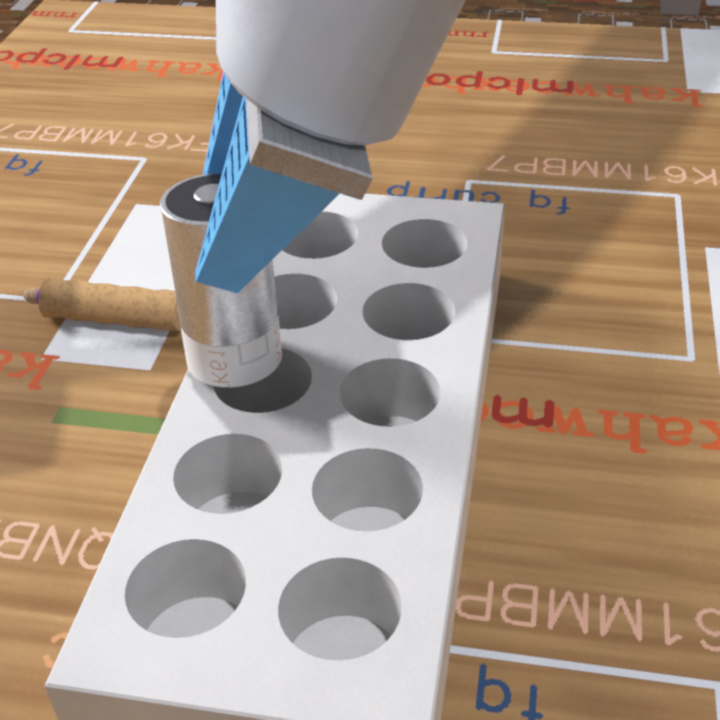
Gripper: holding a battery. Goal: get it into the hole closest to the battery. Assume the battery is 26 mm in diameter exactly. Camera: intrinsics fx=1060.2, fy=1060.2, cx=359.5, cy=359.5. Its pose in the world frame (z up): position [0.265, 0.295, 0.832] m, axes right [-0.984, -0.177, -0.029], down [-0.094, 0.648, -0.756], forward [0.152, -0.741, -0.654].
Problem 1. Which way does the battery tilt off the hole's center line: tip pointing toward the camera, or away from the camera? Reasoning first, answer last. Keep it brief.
Tip at [234, 358]
50 mm back along its center line: [213, 196]
If it were straight, that would be at [212, 202]
The difference has a component of 6.3 px away from the camera
At about 2.18 px/mm, that's 6.3 / 2.18 = 2.9 mm
Its tail end leans asin(2.9 / 50) = 3° that way, so its tip points toward the camera
=> Toward
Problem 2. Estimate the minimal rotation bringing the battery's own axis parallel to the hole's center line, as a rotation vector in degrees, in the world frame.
[-3, -1, 0]
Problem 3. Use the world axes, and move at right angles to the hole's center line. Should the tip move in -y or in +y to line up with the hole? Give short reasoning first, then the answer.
Move right ≈ 6.7 mm, along [-0.94, -0.33, 0.00]
Move away from the camera ≈ -8.4 mm, along [0.33, -0.94, 0.00]
y: 6.7 × -0.33 + -8.4 × -0.94 = 5.7 mm
=> +y
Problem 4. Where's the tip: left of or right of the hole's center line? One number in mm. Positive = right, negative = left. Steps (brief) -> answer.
Tip at [234, 358], hole at [262, 378]
Gap along the axis ≈ 1.2 mm
Pushed straight in, it lands at [235, 361]
Its miss has a component of 24.9 px left
Scale that way ≈ 3.69 px/mm
Offset = 24.9 / 3.69 = 6.7 mm
=> -6.7
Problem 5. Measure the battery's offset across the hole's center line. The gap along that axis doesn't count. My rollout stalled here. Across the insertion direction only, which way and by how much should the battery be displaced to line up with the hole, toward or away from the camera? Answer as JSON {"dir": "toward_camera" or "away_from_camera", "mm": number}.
{"dir": "toward_camera", "mm": 8.4}
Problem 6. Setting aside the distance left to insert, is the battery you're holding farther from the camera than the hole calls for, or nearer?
Farther
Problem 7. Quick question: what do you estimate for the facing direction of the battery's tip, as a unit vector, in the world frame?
[-0.02, 0.06, -1.00]
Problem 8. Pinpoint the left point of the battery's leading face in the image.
[187, 364]
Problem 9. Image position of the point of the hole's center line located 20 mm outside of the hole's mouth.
[255, 320]
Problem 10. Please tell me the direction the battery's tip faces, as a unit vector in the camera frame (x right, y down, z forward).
[0.03, 0.79, 0.61]
